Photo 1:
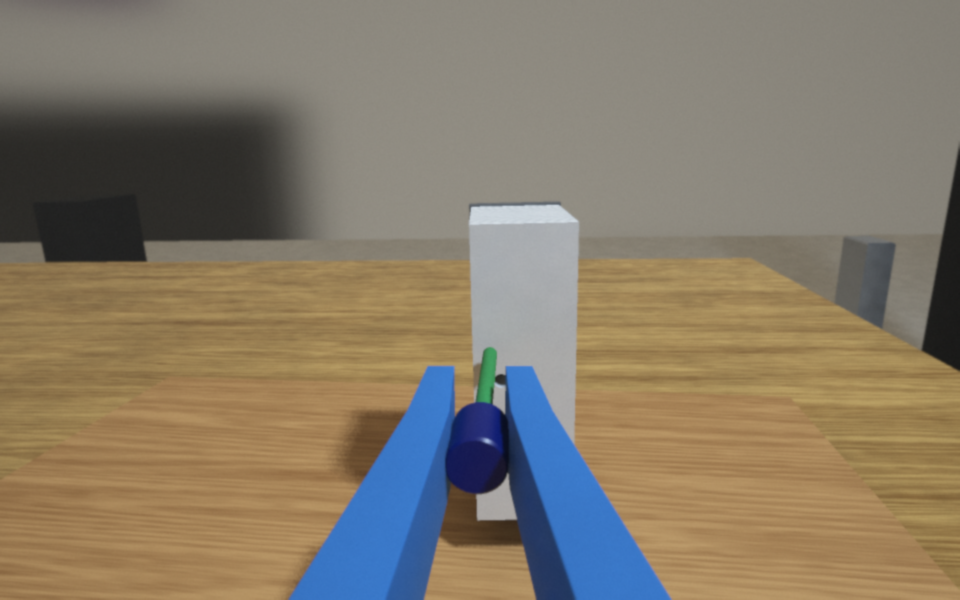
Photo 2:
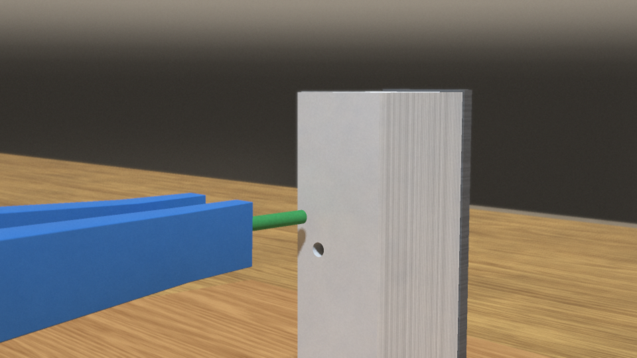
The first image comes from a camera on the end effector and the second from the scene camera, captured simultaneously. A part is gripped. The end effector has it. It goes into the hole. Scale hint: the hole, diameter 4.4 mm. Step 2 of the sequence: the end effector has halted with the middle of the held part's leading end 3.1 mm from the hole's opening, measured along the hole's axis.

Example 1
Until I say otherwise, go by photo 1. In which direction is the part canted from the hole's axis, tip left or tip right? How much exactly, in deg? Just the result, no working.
Right, 3°

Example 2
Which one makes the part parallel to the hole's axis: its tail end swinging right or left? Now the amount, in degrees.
Right, 3°

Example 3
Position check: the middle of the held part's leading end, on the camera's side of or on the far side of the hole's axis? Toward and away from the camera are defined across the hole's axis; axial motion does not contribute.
Camera's side
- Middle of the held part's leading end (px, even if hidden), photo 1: [490, 353]
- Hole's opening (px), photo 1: [501, 380]
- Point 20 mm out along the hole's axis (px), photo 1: [503, 411]
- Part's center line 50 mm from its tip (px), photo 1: [479, 438]
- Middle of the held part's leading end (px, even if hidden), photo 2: [303, 216]
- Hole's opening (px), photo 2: [318, 249]
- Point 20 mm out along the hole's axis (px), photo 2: [271, 259]
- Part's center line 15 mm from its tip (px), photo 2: [265, 221]
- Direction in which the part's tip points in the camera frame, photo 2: [0.69, -0.07, 0.72]
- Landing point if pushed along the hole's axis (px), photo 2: [310, 215]
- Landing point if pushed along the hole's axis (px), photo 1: [489, 349]

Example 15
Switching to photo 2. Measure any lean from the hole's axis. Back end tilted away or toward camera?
away

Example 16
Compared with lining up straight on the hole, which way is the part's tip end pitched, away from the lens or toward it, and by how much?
Toward the lens, 3°
